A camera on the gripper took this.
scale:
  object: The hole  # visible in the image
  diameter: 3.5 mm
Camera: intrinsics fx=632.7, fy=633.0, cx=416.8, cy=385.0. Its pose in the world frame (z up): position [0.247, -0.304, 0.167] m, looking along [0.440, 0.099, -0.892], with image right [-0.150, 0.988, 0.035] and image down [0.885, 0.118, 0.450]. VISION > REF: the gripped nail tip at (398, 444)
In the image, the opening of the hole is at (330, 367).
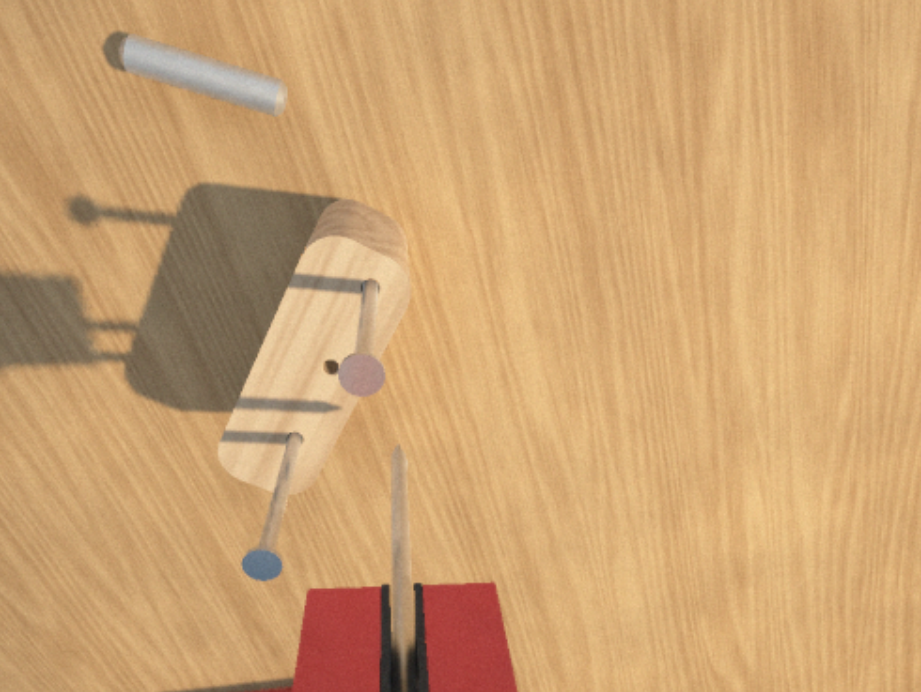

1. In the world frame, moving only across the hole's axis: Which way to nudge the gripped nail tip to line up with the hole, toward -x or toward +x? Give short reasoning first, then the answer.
Move to the right ≈ -15.8 mm, along [-0.04, 1.00, 0.00]
Move further from the camera ≈ -9.5 mm, along [1.00, 0.04, 0.00]
x: -15.8 × -0.04 + -9.5 × 1.0 = -8.9 mm
Answer: -x
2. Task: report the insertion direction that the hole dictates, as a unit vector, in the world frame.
[0.00, 0.00, -1.00]
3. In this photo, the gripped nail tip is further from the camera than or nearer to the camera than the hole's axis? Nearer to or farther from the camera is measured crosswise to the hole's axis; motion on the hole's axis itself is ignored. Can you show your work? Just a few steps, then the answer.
Tip at (398, 444), hole at (330, 367)
Gap along the axis ≈ 14.5 mm
Pushed straight in, it lands at (397, 411)
Its miss has a component of 37.6 px further from the camera
Scale that way ≈ 3.95 px/mm
Offset = 37.6 / 3.95 = 9.5 mm
Answer: Further
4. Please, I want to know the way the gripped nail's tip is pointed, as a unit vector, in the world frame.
[0.00, -0.01, -1.00]
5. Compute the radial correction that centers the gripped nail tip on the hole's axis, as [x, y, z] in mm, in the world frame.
[-8.9, -16.2, 0.0]
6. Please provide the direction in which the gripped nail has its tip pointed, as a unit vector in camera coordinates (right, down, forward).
[-0.04, -0.45, 0.89]
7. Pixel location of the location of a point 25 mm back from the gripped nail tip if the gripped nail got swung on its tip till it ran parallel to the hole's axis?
(399, 521)
